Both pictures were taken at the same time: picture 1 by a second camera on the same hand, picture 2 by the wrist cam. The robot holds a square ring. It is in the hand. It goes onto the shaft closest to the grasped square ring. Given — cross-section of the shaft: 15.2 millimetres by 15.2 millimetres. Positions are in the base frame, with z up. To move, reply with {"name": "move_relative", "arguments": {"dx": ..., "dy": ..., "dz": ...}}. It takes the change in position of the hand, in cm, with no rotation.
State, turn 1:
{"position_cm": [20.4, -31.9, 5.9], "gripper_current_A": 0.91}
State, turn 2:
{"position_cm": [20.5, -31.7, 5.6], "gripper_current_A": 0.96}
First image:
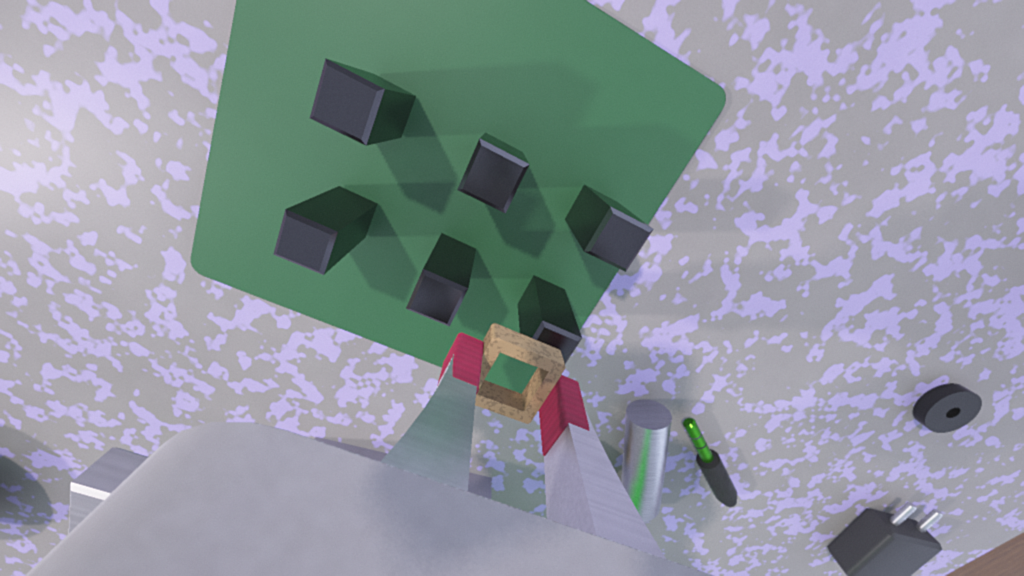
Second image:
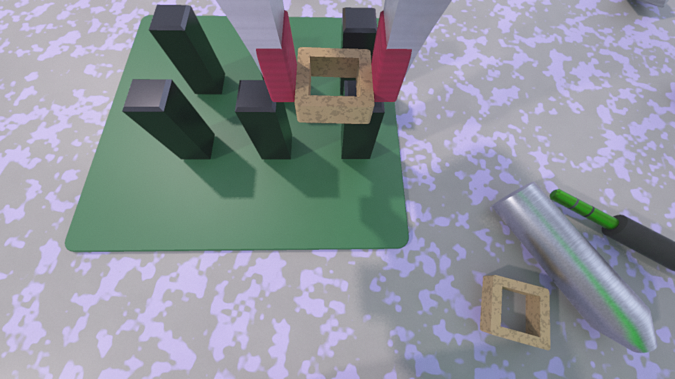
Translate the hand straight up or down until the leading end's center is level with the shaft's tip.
{"name": "move_relative", "arguments": {"dx": 0.0, "dy": 0.0, "dz": -0.8}}
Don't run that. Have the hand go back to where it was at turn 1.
{"name": "move_relative", "arguments": {"dx": -0.1, "dy": -0.2, "dz": 0.3}}
